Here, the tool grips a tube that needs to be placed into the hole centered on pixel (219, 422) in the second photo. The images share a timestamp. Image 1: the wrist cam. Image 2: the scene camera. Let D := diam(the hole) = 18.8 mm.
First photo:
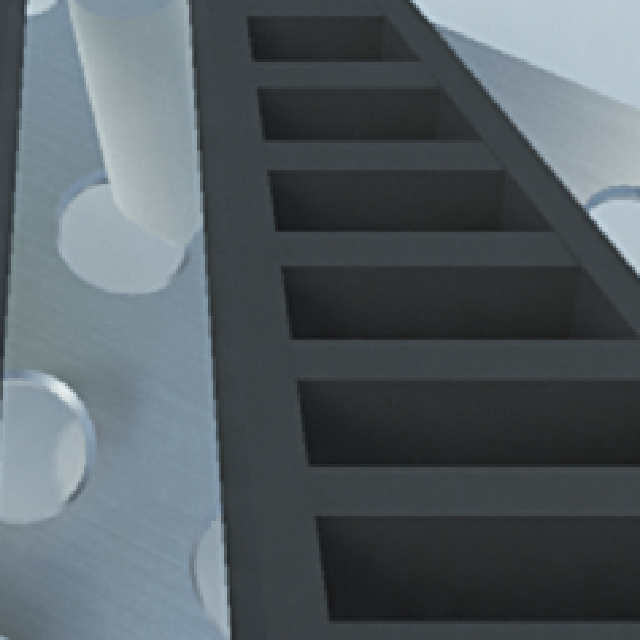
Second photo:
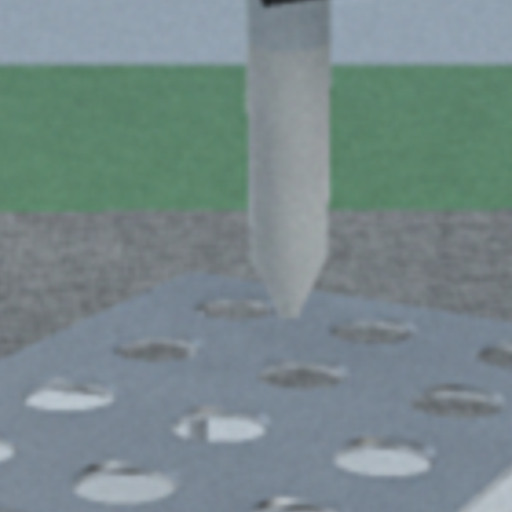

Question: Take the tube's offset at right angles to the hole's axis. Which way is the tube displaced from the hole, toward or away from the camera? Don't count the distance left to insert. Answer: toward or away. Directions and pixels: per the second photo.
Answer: away
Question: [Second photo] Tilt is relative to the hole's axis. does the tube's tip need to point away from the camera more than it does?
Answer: no
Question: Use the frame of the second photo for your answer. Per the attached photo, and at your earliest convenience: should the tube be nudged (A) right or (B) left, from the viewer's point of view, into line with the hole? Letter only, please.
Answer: B
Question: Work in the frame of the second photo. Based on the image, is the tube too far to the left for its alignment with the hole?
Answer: No
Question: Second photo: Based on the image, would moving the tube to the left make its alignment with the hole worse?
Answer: No
